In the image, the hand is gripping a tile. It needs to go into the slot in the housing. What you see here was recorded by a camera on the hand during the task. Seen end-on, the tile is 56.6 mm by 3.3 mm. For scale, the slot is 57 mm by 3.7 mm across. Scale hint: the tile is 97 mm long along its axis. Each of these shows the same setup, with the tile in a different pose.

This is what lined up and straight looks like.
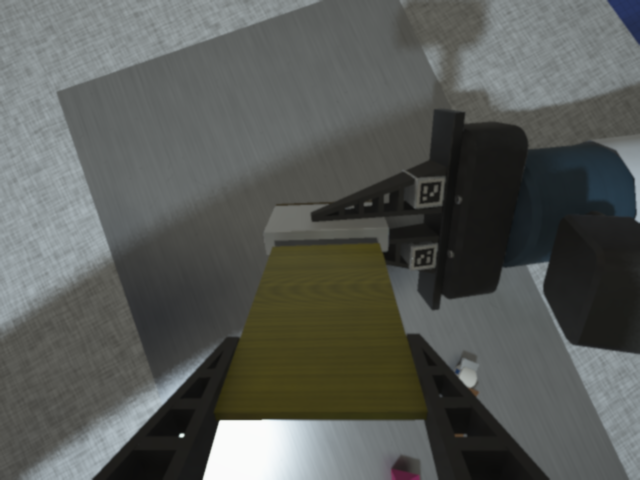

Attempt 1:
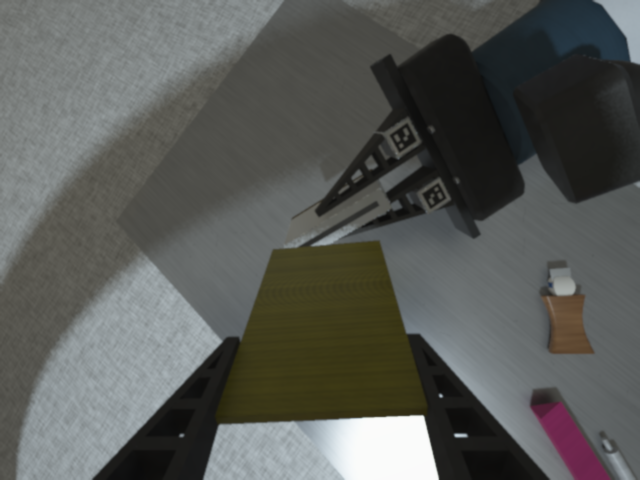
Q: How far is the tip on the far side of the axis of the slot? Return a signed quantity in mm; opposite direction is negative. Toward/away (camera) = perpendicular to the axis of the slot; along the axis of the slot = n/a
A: 0.5
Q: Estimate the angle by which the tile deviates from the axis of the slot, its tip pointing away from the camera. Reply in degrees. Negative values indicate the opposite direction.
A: 0
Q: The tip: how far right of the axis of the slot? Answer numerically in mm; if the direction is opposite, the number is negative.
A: -5.6
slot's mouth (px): (336, 227)
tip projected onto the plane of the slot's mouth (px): (326, 228)
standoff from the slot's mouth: 24.5 mm

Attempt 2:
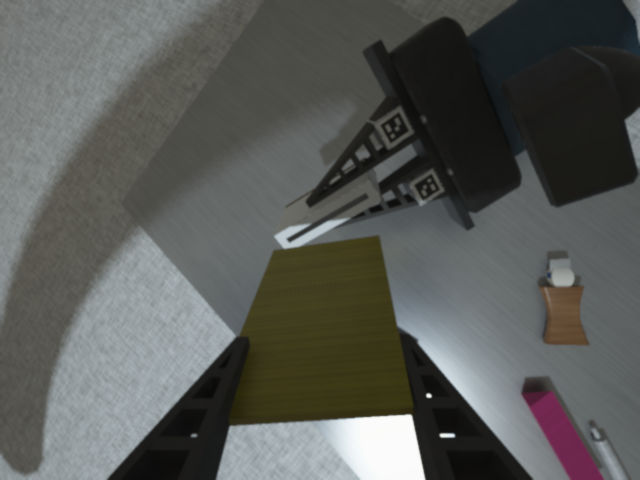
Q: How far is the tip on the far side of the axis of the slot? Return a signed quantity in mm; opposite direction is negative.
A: 2.0
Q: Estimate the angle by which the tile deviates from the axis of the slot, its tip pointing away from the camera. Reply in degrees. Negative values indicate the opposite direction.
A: 3
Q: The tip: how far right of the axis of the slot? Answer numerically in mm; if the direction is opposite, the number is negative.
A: 1.7
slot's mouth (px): (325, 219)
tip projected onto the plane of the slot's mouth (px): (328, 222)
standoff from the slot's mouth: 26.2 mm

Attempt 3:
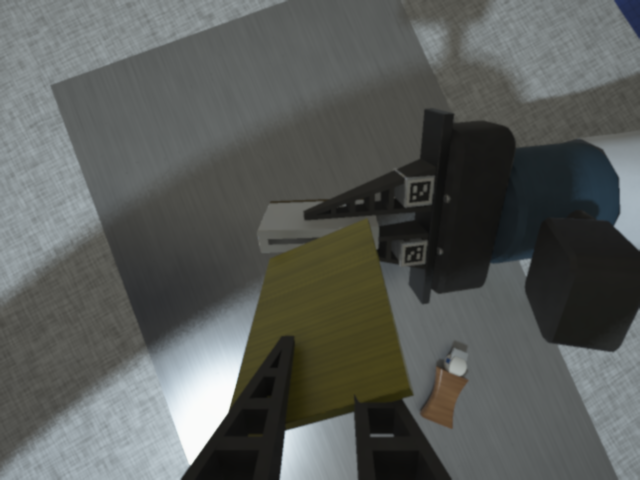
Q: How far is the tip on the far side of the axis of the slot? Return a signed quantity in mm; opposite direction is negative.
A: -5.7
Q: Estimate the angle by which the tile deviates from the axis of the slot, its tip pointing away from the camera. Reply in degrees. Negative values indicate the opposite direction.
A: -1
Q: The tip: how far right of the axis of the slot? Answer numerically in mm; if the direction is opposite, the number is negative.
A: 0.0
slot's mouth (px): (318, 240)
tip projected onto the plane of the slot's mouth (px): (318, 231)
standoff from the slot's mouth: 11.3 mm

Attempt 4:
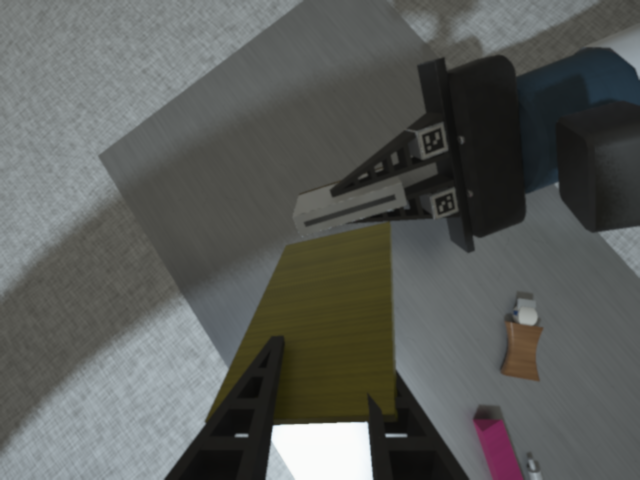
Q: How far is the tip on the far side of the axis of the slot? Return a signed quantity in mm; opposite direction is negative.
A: 1.0
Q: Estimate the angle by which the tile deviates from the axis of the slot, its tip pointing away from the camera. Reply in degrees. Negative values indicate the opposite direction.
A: -5
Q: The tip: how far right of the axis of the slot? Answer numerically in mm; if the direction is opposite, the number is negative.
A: -8.1
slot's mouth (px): (348, 211)
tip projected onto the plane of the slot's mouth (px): (335, 213)
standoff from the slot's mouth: 31.7 mm

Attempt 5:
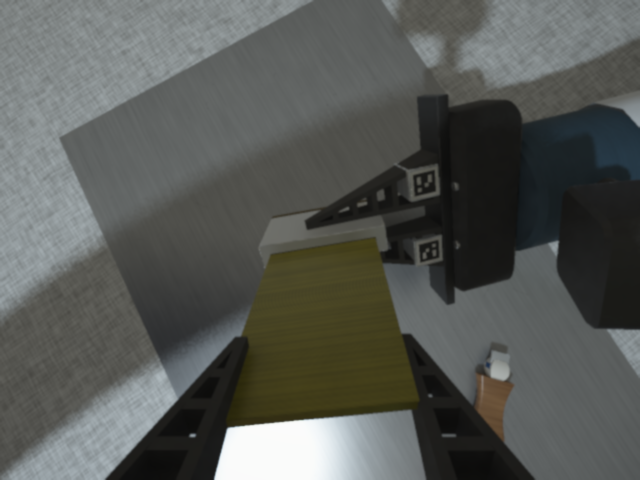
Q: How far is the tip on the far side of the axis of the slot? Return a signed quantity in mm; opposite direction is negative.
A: 0.0
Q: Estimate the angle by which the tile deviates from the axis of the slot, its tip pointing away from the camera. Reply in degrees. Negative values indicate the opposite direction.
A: 0
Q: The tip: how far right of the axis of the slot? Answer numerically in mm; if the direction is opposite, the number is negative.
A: -0.1
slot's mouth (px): (322, 248)
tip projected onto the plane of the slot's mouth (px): (322, 248)
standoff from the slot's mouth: 0.2 mm

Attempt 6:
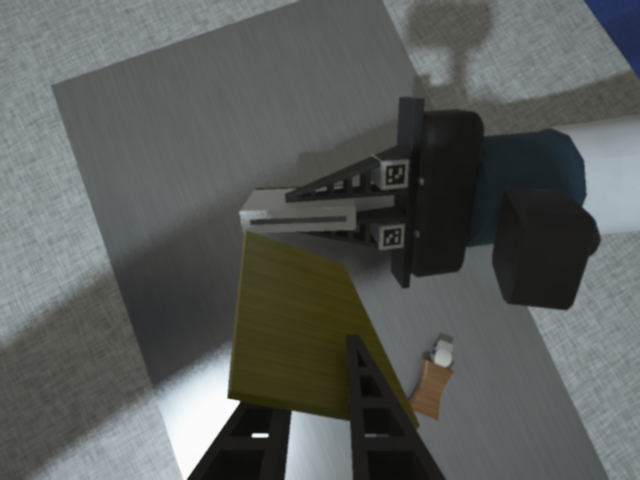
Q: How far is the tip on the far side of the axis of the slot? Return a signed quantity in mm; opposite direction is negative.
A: 6.5
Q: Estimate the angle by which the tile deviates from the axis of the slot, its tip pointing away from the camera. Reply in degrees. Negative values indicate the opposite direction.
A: 4
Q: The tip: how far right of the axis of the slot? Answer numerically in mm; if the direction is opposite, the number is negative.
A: 2.9
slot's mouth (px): (297, 220)
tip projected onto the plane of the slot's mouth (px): (300, 231)
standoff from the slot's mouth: 24.6 mm

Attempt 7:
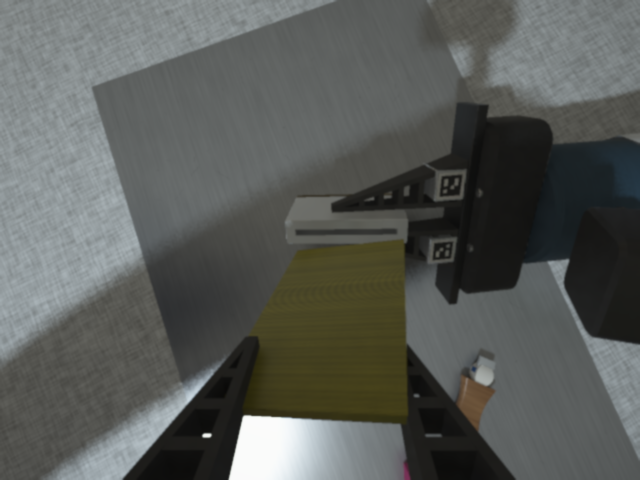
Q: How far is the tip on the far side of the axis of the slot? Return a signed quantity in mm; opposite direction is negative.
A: 2.4
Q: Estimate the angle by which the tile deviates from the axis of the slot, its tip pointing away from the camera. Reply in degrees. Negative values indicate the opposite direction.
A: 0
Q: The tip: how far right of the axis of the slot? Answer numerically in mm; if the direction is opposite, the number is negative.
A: 2.0
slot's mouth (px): (345, 232)
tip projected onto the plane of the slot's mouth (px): (349, 236)
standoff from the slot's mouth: 13.8 mm
